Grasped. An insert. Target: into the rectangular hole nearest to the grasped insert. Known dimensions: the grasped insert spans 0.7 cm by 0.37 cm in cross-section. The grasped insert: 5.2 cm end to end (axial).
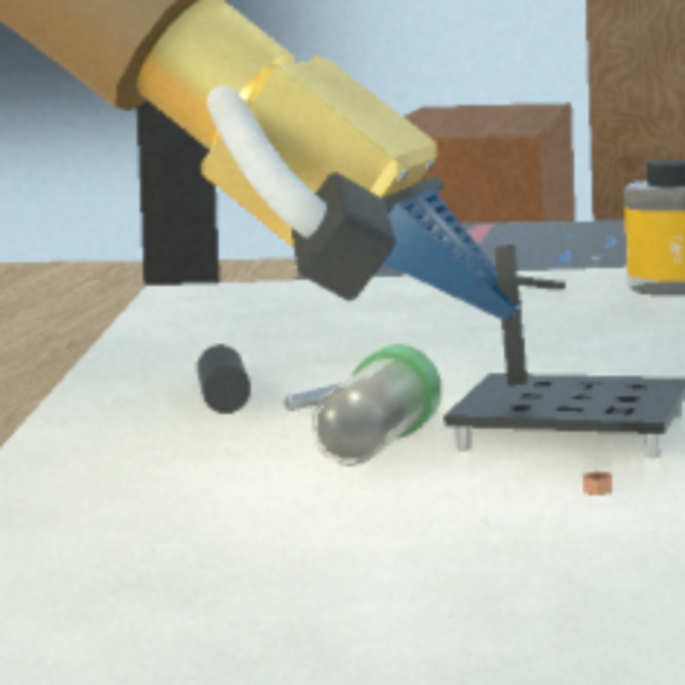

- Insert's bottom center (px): (517, 384)
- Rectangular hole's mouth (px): (532, 395)
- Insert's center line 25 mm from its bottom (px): (511, 317)
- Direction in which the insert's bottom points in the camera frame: [0.09, 1.00, 0.02]
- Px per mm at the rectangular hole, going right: 2.7

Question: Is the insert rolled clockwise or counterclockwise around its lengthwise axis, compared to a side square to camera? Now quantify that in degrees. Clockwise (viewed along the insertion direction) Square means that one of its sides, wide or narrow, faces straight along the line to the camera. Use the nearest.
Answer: Unclear from this view: somewhere between 47° clockwise and 25° counterclockwise. A closer look or another angle would help.

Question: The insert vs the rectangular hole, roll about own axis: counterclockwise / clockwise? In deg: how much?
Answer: Hard to tell from this view: probably between 30° clockwise and 41° counterclockwise. A closer look or another angle would help.

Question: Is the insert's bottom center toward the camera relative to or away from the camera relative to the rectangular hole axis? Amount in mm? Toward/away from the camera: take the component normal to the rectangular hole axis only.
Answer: Unclear from this view: somewhere between 7.0 mm toward and 12.0 mm away. A closer look or another angle would help.
